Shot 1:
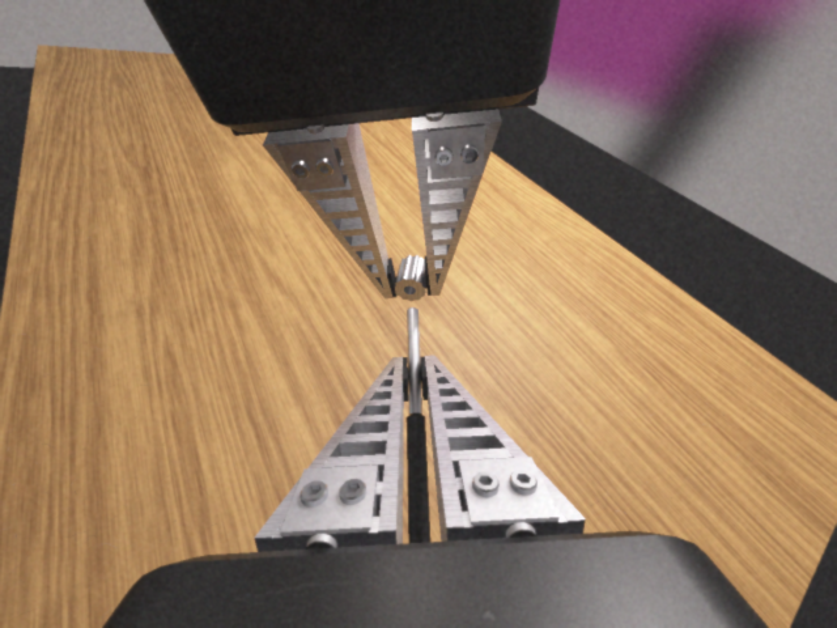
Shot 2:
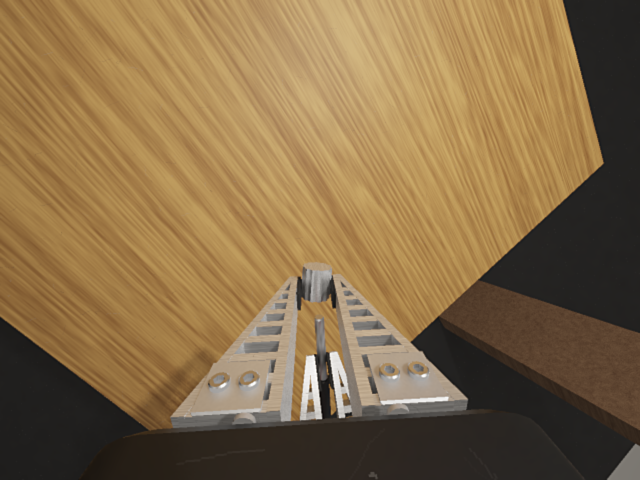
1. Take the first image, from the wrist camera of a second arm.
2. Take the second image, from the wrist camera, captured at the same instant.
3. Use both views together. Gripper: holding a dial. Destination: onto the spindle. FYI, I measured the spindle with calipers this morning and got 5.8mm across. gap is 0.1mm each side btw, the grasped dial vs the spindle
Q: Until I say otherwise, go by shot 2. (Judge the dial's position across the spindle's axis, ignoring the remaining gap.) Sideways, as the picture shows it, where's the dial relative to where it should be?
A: Too far left
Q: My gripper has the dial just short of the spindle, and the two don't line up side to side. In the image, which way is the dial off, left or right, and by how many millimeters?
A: Left, 1.4 mm
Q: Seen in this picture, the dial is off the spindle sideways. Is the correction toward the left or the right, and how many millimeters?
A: Toward the right, 1.4 mm
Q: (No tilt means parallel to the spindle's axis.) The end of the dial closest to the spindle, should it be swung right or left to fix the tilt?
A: It should be swung right.
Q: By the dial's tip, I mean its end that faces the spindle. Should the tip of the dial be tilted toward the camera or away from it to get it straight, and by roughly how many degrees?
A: Away from the camera, 13°
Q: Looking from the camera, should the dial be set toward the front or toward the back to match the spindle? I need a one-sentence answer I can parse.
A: It should be set toward the front.
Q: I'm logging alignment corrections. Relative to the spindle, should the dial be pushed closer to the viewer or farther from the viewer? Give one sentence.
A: It should be pushed closer to the viewer.
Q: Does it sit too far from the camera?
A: Yes.
